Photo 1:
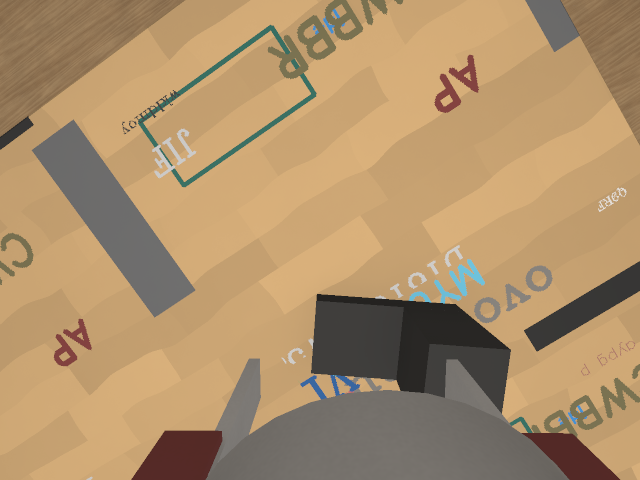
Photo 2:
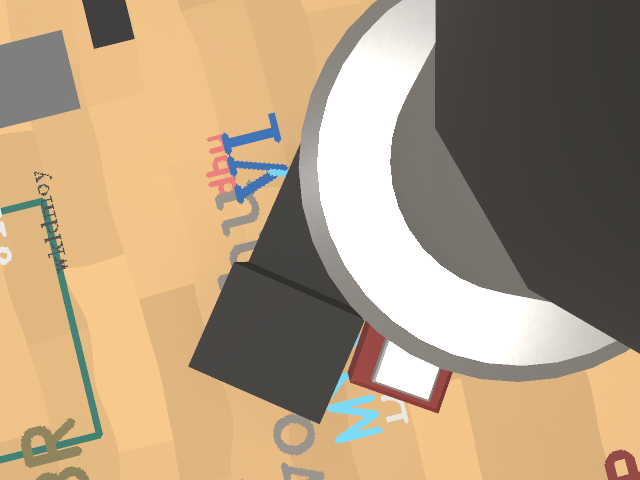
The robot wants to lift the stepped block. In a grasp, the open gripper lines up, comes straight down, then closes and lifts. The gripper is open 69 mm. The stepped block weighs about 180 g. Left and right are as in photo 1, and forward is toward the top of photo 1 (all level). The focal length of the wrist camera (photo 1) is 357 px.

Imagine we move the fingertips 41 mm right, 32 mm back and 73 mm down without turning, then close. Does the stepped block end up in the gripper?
No.

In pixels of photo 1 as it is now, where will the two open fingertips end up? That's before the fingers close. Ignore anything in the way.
(353, 367) and (471, 367)

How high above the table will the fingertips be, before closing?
42 mm
